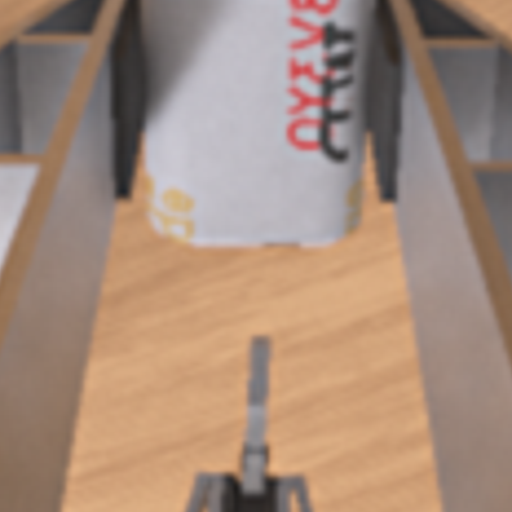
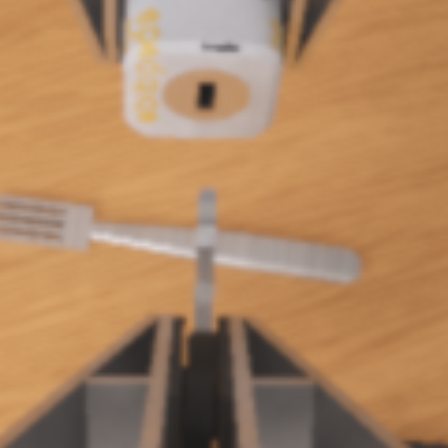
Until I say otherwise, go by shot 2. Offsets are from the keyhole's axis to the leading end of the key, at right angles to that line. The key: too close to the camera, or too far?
Too close
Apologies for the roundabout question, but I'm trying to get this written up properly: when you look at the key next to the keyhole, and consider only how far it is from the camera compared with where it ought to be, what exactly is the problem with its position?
It's too close to the camera
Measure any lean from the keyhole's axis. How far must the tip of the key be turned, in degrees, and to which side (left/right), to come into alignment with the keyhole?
2 degrees, left
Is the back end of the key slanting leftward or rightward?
It slants leftward.
